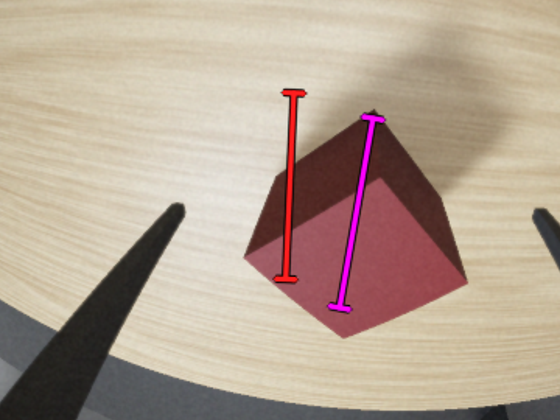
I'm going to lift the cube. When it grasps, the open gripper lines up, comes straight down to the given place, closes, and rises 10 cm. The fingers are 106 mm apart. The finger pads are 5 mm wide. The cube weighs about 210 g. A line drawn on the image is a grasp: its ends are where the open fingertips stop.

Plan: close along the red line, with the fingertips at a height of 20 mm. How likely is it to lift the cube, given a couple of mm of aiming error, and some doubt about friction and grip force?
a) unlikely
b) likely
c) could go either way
a
